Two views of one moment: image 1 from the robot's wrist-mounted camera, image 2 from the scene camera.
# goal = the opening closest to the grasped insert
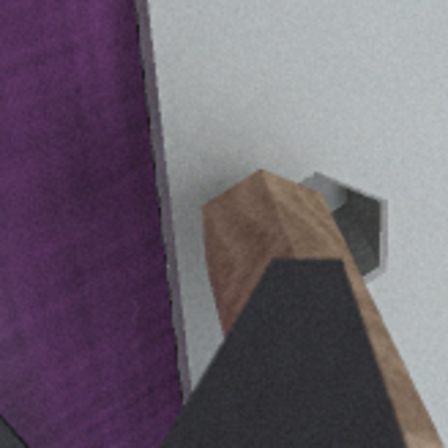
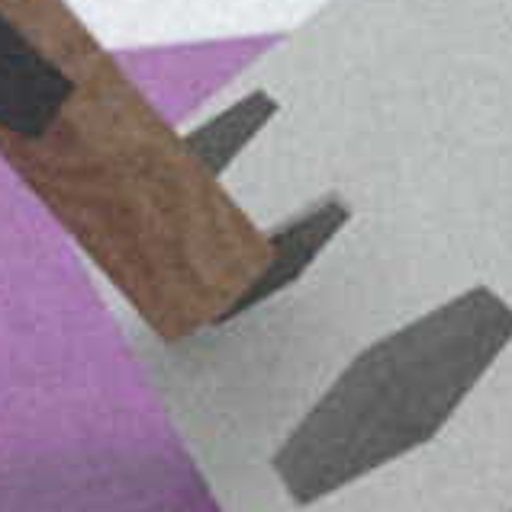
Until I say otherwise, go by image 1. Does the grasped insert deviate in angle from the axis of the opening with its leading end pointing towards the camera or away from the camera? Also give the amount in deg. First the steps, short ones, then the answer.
If it were straight, the grasped insert would be seen about 32° from end-on
It's seen about 32° from end-on
Its tail end leans 32 - 32 = 0°
Final answer: 0°

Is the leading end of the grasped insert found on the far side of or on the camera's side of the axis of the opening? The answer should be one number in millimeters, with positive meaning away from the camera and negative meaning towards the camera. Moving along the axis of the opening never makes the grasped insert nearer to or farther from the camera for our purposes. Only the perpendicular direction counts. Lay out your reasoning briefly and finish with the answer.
Image 1: leading end at (263, 229), opening at (317, 246)
Image 2: leading end at (216, 290), opening at (275, 257)
Let g be the gap along the axis, d the offset away from image 1's camera, and s the offset to the right in image 1
s ≈ -5.3 mm
In image 1 it looks -4.3 mm out along the axis: 0.56 g + 0.83 d + 0.03 s = -4.3
In image 2 it looks 1.2 mm out along the axis: 0.96 g - 0.27 d + 0.08 s = 1.2
Solving: g = 0.2 mm, d = -5.2 mm
Final answer: -5.2
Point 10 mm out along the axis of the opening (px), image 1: (336, 291)
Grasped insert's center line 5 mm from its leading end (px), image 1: (270, 251)
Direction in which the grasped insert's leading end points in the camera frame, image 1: [-0.26, -0.50, 0.83]
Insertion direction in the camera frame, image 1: [-0.26, -0.51, 0.82]
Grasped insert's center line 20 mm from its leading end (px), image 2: (86, 139)
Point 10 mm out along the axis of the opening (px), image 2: (211, 181)
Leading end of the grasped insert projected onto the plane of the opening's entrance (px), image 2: (218, 292)
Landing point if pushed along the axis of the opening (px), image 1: (262, 228)

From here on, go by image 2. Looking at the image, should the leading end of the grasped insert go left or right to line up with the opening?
Right

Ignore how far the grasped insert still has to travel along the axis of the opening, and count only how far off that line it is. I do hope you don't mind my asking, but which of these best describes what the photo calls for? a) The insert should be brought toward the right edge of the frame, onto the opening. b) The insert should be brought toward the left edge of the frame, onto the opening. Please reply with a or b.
a
